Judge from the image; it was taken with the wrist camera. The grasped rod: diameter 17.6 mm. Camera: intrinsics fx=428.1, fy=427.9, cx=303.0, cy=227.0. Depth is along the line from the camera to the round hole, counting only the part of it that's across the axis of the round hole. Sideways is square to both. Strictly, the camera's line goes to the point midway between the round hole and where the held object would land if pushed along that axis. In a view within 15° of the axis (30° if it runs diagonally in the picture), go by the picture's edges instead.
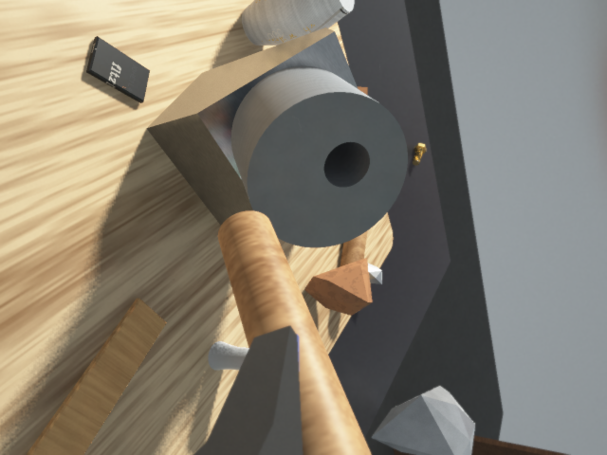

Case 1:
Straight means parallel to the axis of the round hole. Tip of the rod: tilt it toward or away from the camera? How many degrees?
Away, 10.1°

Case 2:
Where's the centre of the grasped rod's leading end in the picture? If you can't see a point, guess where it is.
(245, 232)

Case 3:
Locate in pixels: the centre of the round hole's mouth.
(347, 165)

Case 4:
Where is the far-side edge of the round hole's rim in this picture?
(355, 183)

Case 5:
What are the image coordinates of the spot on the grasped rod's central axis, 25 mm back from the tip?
(265, 289)

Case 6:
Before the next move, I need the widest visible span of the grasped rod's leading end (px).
55

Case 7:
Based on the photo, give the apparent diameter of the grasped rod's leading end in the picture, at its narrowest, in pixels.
40

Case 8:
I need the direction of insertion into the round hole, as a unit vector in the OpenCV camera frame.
[-0.27, -0.51, 0.82]

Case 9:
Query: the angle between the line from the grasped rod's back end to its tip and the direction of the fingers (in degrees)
21.3

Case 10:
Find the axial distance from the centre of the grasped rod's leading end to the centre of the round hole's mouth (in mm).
19.0

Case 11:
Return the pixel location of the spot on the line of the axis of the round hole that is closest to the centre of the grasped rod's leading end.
(367, 187)
